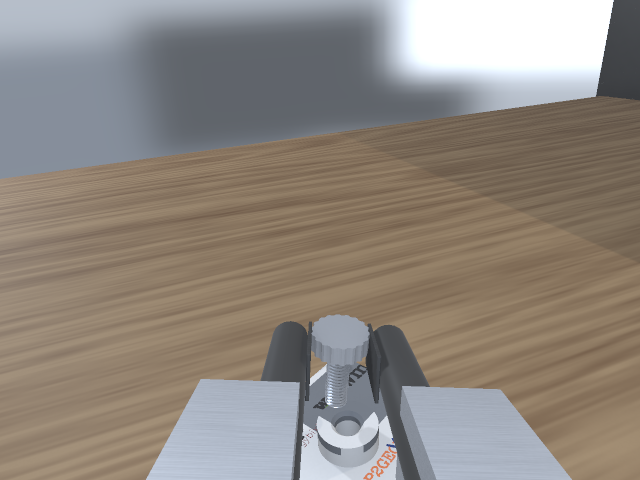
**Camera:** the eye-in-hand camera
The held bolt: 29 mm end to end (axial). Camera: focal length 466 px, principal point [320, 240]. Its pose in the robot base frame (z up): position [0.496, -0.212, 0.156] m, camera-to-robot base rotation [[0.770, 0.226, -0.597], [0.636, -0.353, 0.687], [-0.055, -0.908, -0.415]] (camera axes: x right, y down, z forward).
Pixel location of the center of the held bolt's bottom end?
[335, 400]
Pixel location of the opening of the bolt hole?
[347, 423]
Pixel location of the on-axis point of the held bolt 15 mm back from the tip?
[338, 366]
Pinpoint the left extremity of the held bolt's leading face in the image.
[325, 400]
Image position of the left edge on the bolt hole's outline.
[334, 423]
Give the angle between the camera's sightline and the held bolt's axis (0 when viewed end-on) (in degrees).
47 degrees
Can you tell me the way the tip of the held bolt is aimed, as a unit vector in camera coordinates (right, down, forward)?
[-0.04, 0.91, 0.42]
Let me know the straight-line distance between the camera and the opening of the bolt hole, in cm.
17.5 cm
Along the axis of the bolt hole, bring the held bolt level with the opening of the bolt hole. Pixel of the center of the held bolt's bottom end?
[336, 414]
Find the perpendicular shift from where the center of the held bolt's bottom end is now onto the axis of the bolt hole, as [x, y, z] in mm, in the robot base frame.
[5.5, -0.9, 0.0]
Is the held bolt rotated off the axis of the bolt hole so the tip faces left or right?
left
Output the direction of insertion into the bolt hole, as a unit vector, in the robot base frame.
[0.00, 0.00, -1.00]
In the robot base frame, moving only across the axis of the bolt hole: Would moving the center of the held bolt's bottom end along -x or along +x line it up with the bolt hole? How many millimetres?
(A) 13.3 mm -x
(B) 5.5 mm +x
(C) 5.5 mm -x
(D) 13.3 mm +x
B
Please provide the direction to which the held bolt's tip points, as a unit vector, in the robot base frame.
[-0.07, -0.06, -1.00]
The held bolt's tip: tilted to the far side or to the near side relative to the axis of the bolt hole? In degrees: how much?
0 degrees
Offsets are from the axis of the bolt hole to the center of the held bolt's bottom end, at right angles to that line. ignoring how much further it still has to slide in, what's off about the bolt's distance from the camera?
it's too far
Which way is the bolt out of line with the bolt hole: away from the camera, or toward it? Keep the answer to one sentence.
It is out of line away from the camera.
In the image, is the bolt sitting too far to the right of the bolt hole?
No
